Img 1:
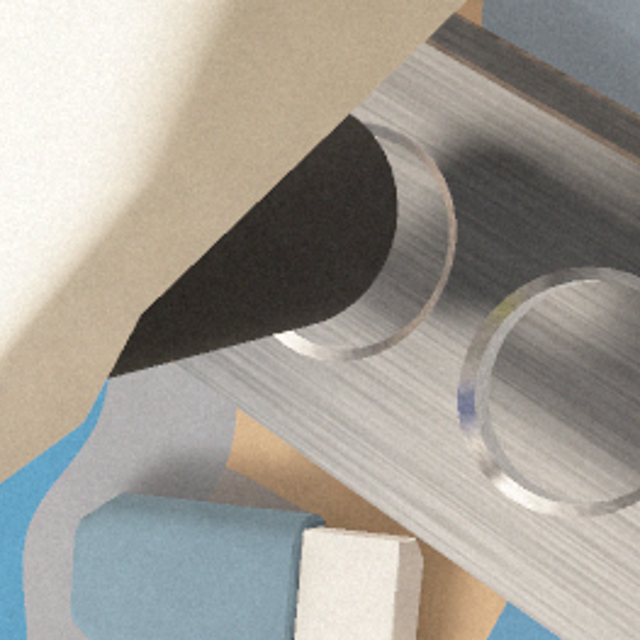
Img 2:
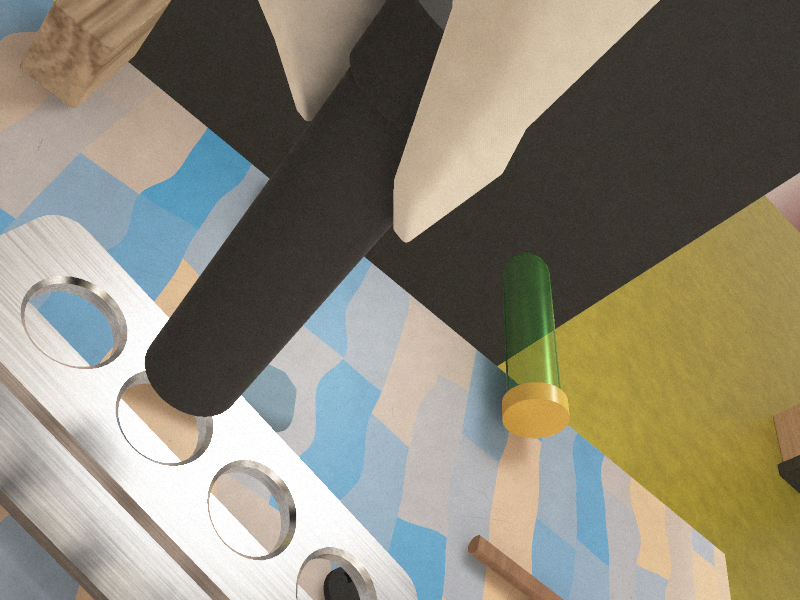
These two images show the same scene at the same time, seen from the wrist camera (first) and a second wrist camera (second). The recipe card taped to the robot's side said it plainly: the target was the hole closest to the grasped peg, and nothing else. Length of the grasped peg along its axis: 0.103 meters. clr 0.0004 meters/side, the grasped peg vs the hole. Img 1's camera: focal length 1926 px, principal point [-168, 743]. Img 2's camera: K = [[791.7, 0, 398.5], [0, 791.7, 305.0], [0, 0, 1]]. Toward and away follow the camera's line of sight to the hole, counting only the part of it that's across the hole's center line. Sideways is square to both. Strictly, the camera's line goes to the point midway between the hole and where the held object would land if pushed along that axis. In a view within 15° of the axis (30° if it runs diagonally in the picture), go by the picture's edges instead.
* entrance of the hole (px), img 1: [343, 243]
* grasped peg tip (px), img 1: [288, 214]
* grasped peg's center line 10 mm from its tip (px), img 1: [249, 220]
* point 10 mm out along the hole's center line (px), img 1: [304, 241]
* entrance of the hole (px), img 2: [166, 416]
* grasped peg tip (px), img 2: [193, 373]
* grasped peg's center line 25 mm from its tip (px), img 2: [243, 310]
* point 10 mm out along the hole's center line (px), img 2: [185, 399]
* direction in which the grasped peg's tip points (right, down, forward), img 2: [-0.58, 0.60, 0.55]
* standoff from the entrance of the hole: 24 mm
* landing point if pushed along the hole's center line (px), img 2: [145, 417]
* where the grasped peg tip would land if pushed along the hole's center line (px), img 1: [387, 221]
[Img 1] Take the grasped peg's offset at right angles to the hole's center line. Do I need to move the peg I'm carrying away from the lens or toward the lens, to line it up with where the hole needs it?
I need to move it away from the lens.
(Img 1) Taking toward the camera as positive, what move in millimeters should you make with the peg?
-5 mm
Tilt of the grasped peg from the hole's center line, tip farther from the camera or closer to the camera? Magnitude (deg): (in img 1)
5 degrees farther
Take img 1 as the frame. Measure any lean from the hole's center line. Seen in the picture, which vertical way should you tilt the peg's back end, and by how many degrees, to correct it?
Up, 5°
